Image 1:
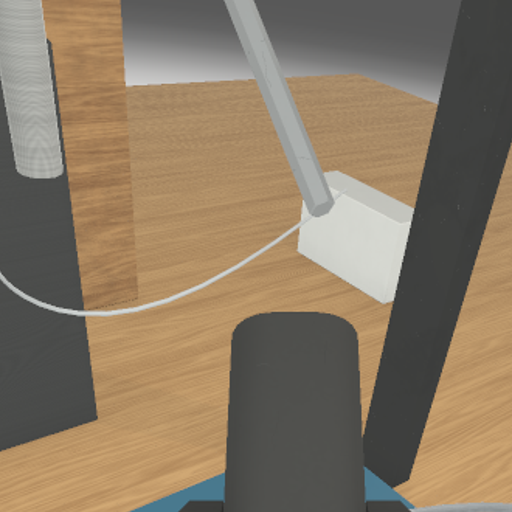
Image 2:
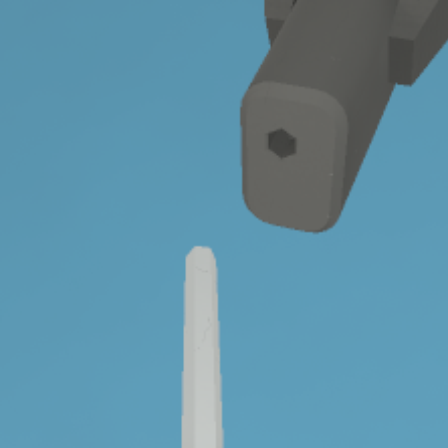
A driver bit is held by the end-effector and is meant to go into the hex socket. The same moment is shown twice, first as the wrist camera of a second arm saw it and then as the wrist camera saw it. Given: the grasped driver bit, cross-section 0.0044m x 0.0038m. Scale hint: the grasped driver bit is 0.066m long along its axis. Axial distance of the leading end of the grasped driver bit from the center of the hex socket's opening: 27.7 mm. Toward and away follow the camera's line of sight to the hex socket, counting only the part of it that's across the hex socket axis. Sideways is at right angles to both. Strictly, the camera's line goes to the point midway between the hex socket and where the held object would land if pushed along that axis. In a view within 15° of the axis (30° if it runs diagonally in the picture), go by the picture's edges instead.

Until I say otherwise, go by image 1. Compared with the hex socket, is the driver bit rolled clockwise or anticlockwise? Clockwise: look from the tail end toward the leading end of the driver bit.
Anticlockwise

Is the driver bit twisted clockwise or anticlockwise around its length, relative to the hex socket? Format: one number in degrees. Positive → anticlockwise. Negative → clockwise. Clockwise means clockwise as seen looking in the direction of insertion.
21

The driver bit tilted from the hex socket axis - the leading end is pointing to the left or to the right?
Right

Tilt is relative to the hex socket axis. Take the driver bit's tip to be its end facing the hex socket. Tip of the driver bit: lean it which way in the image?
Left

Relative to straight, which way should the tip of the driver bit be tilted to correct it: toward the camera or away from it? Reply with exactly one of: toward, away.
toward

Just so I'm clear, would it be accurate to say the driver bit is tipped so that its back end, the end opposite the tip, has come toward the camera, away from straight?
Yes

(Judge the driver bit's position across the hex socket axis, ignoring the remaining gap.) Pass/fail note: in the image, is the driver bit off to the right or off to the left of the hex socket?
Off to the right

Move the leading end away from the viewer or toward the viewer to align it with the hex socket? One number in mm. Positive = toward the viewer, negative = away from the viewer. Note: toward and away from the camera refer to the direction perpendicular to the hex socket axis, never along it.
-0.3

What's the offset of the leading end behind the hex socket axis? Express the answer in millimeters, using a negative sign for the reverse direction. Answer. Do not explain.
-0.3

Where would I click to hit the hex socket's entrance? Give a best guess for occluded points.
[304, 351]

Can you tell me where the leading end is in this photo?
[322, 209]

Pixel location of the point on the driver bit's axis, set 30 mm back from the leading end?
[255, 42]

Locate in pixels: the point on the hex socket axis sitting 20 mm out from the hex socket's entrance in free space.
[303, 247]

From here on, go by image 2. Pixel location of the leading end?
[200, 258]

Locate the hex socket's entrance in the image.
[281, 145]

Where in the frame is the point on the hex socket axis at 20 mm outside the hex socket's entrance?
[238, 229]

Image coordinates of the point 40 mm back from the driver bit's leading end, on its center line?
[202, 421]

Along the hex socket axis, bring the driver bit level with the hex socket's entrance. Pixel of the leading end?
[263, 139]

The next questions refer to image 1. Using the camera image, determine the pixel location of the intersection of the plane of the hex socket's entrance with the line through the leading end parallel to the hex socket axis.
[325, 349]

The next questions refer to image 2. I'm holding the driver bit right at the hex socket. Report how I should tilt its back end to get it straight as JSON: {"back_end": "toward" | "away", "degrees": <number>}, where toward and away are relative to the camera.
{"back_end": "away", "degrees": 25}

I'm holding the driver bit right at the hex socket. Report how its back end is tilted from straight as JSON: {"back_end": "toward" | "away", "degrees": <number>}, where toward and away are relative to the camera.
{"back_end": "toward", "degrees": 25}
